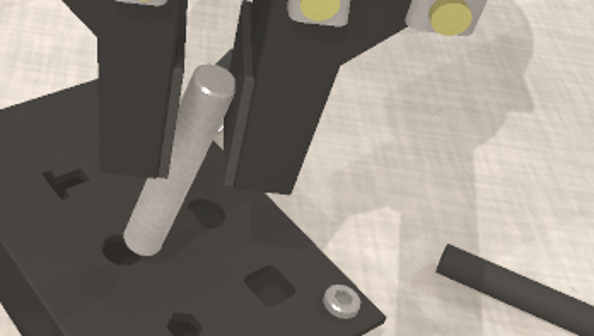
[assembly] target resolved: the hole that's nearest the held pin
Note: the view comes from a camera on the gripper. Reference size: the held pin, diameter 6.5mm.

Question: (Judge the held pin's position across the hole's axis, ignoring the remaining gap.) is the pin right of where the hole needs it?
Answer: yes
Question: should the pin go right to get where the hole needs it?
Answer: no
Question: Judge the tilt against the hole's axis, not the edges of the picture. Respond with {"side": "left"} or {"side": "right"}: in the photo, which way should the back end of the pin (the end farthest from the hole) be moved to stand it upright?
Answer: {"side": "left"}
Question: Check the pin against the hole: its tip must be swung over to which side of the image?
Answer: Right
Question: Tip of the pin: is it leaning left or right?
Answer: Left.
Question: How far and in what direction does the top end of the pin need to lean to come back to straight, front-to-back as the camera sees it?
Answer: 3° away from the camera
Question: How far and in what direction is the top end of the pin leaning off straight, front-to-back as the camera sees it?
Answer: 3° toward the camera
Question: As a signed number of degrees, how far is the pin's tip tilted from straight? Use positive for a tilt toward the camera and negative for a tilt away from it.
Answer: -3°
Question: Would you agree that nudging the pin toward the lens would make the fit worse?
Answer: Yes
